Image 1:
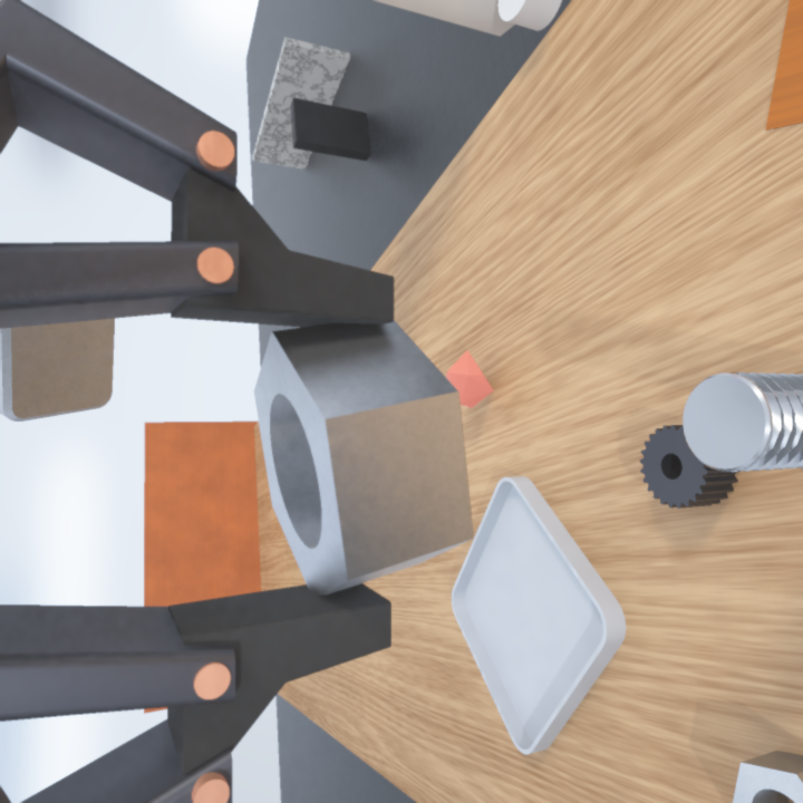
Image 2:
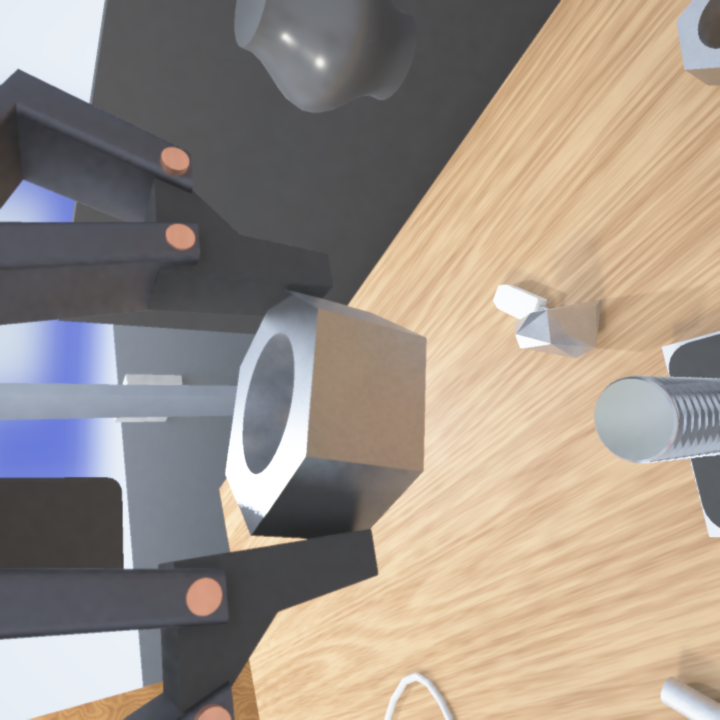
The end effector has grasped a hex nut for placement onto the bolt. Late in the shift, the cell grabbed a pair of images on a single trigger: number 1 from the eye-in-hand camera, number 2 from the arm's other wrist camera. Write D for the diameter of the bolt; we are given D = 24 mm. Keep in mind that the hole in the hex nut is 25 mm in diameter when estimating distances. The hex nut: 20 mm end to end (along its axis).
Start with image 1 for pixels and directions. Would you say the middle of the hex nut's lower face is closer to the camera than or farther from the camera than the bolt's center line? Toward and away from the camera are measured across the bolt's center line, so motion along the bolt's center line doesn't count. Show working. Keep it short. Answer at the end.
Image 1: leading end at (406, 443), bolt at (721, 422)
Image 2: leading end at (366, 419), bolt at (631, 419)
Let g be the gap along the axis, d the offset away from image 1's camera, and s the offset downward in image 1
s ≈ 3.1 mm
In image 1 it looks 48.2 mm out along the axis: 0.62 g + 0.78 d - 0.01 s = 48.2
In image 2 it looks 45.3 mm out along the axis: 0.5 g - 0.83 d + 0.24 s = 45.3
Solving: g = 82.7 mm, d = -3.9 mm
Answer: Closer
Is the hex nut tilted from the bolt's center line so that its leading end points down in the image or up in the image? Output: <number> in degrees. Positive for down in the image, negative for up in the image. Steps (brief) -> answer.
Leading end at (406, 443)
20 mm back along its center line: (295, 470)
If it were straight, that would be at (292, 446)
The difference has a component of 23.9 px down in the image
At about 6.3 px/mm, that's 23.9 / 6.3 = 3.8 mm
Its rear end leans asin(3.8 / 20) = 11° that way, so its leading end points up in the image
Answer: -11
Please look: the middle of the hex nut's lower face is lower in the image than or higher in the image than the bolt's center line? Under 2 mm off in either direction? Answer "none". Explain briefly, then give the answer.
Leading end at (406, 443), bolt at (721, 422)
Gap along the axis ≈ 82.5 mm
Pushed straight on, it lands at (737, 435)
Its miss has a component of 13.5 px down in the image
Scale that way ≈ 4.34 px/mm
Offset = 13.5 / 4.34 = 3.1 mm
Answer: Lower
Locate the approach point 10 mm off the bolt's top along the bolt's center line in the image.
(690, 422)
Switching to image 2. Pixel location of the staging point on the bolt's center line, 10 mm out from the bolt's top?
(609, 420)
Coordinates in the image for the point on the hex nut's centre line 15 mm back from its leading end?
(294, 407)
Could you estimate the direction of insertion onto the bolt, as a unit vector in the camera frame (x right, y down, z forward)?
[0.83, 0.04, 0.55]
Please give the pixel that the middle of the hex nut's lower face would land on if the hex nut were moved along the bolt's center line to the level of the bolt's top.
(614, 413)
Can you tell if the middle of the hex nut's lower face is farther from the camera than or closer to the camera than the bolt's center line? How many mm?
4.7 mm farther
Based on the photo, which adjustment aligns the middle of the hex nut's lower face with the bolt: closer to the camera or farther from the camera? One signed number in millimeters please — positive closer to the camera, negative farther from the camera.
4.7
